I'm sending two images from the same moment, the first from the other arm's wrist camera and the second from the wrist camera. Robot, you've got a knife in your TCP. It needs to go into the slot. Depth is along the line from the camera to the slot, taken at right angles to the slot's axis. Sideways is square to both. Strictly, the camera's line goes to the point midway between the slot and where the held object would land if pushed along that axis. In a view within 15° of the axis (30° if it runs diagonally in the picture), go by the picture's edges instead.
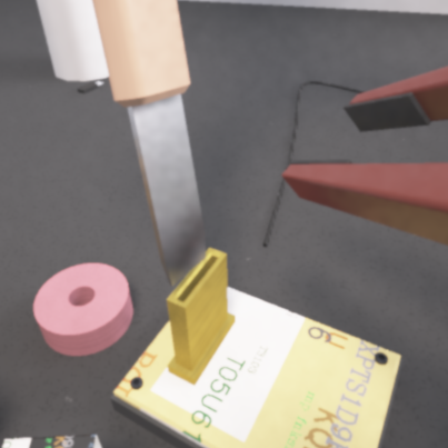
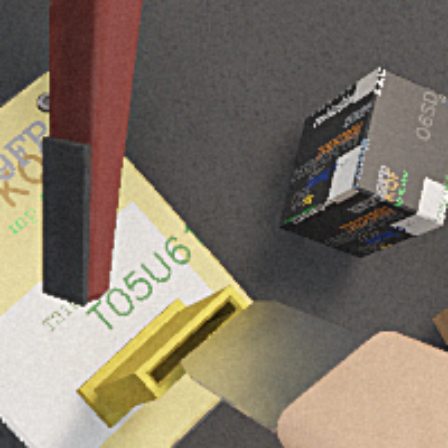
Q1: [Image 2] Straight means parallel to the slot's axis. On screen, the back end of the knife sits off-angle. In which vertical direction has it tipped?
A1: Down
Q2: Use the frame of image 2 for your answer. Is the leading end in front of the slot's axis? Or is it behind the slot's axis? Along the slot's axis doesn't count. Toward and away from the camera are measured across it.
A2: Behind
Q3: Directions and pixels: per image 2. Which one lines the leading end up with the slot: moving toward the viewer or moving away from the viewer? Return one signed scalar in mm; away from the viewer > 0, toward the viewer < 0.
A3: -3.1
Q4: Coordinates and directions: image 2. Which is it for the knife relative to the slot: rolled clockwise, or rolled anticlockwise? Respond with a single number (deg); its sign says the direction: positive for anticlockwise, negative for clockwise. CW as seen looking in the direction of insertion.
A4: -0.8
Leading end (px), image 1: (188, 271)
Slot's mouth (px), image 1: (198, 275)
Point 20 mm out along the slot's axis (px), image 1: (194, 224)
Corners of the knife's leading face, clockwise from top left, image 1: (170, 285), (203, 257), (205, 257), (172, 286)
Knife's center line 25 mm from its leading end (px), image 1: (173, 191)
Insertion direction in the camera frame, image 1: [0.05, 0.80, 0.59]
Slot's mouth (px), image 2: (195, 340)
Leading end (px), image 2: (218, 332)
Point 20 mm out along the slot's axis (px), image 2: (234, 324)
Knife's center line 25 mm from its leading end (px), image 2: (273, 360)
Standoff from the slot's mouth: 3.9 mm
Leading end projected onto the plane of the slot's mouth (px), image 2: (210, 335)
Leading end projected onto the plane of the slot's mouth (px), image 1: (189, 280)
